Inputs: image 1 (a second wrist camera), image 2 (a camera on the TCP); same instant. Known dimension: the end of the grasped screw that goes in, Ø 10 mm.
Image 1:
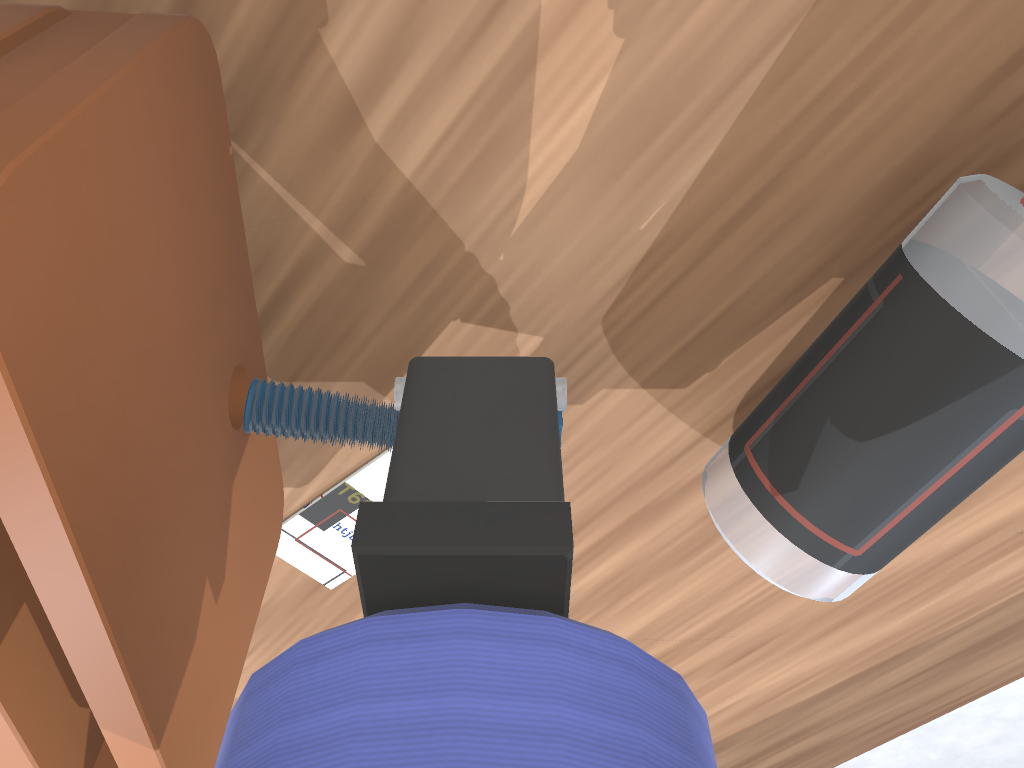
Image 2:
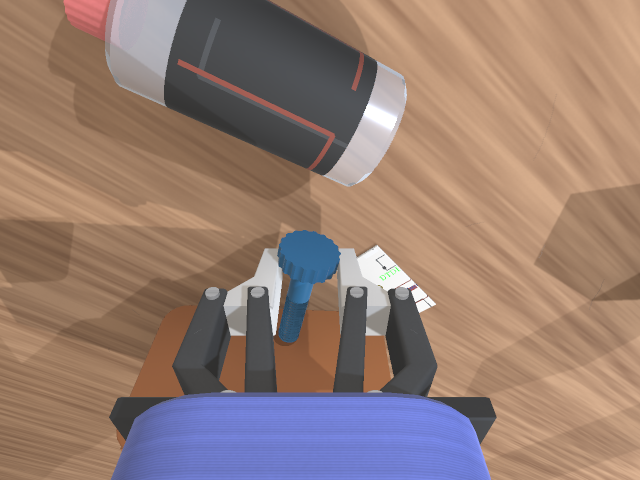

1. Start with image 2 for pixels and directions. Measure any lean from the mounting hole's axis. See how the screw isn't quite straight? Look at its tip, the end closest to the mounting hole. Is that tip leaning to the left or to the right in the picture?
Left
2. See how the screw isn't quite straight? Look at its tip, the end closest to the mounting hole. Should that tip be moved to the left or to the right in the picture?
Right
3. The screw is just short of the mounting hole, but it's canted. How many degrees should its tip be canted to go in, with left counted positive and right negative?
-9°
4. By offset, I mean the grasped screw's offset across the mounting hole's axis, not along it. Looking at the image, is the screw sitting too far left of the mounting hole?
No
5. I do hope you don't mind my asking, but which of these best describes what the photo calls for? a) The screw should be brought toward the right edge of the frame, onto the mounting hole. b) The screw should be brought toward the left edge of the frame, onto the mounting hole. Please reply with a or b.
b
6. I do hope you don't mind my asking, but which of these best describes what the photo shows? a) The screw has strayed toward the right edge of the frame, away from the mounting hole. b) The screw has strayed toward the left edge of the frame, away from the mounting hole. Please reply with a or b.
a
